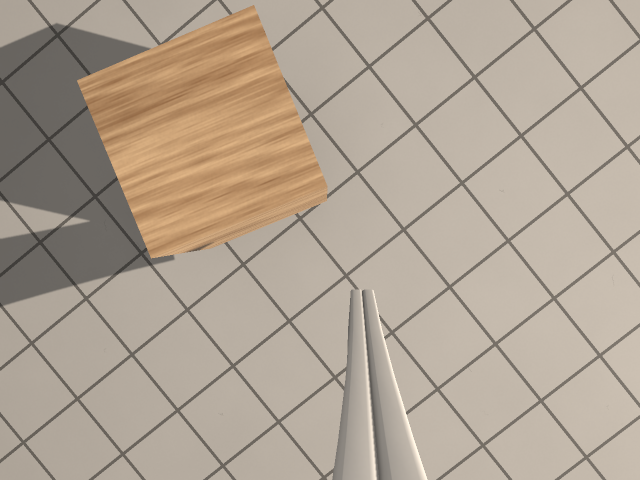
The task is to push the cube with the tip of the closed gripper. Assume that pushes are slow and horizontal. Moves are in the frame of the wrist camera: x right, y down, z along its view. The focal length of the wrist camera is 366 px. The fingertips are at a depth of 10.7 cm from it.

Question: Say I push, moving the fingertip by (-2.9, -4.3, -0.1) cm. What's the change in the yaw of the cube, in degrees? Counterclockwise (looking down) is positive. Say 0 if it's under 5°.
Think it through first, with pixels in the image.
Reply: The push goes from (359, 306) to (259, 157).
In the image, it goes mostly up.
The center of mass is at (227, 153). Projected to the push's height, it's at (206, 136).
The push's line passes right of the center of mass.
Pushing up, right of the center of mass, turns it counterclockwise.
Answer: 14
